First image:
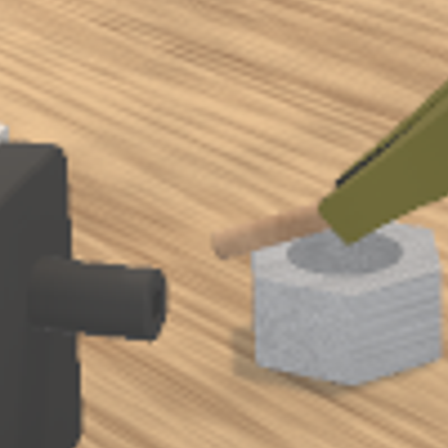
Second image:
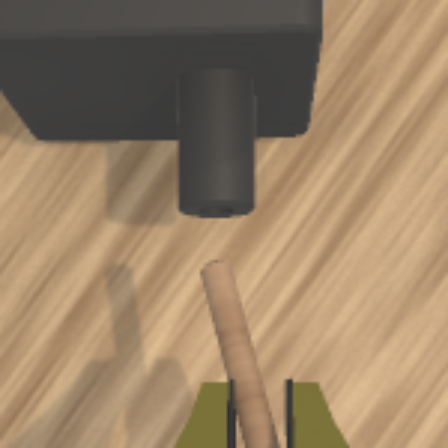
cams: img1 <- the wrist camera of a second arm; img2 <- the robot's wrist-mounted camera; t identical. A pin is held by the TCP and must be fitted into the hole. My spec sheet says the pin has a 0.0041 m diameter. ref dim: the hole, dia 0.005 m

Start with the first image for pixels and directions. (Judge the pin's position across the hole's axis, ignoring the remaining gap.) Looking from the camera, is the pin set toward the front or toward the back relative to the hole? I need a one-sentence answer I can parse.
It is set toward the front.
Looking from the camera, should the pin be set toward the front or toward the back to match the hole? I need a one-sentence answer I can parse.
It should be set toward the back.
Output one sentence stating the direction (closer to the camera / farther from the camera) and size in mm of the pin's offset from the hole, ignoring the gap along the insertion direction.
The pin is 4.2 mm closer to the camera.
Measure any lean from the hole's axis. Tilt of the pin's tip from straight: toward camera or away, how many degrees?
Toward, 5°
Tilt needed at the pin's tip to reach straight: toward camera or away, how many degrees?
Away, 5°
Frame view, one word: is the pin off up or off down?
up
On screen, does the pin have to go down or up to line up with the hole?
Down
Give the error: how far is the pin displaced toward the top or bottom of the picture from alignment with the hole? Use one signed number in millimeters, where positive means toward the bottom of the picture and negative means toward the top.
-9.2 mm
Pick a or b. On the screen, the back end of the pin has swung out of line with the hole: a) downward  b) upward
b
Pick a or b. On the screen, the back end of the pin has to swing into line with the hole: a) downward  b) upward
a
